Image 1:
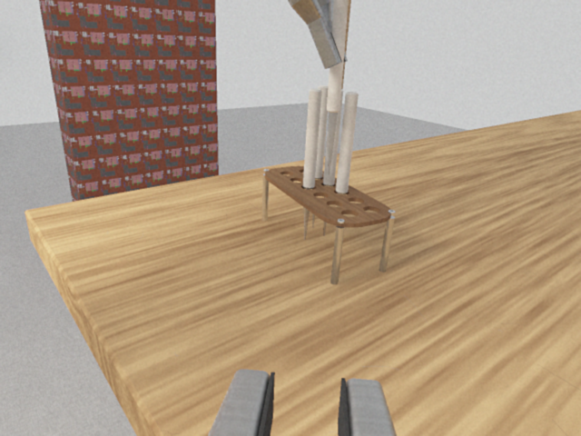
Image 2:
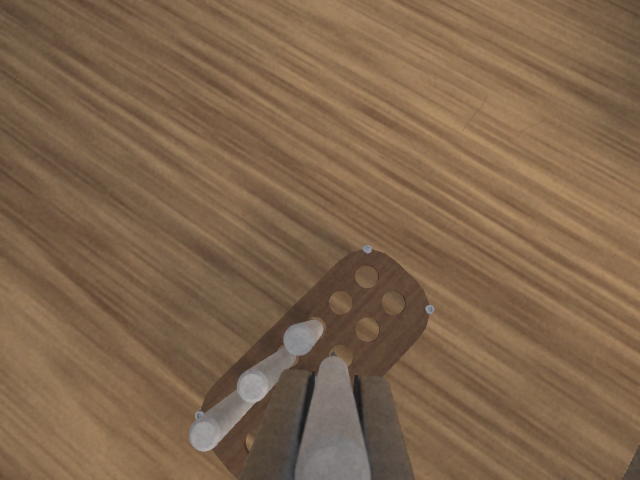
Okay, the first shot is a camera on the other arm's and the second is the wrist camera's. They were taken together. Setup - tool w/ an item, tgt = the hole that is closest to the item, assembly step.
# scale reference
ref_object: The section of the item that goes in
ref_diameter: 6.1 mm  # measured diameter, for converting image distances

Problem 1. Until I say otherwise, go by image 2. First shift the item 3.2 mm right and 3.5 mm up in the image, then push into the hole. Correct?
Not yet. That move goes the wrong way. Move the item 3.2 mm right and 3.5 mm down in the image. Then push it straight in.
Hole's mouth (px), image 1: [321, 195]
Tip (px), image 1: [328, 174]
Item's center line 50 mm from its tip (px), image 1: [333, 99]
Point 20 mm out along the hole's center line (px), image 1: [323, 167]
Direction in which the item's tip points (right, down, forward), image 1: [-0.03, 0.91, 0.40]
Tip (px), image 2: [333, 352]
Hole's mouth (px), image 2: [340, 357]
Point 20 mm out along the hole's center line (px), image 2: [341, 363]
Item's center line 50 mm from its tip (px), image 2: [333, 375]
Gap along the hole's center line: 14.4 mm
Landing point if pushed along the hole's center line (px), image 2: [333, 349]
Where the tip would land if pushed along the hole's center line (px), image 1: [326, 194]
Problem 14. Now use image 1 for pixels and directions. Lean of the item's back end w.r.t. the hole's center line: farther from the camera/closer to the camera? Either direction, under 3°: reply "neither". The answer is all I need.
neither
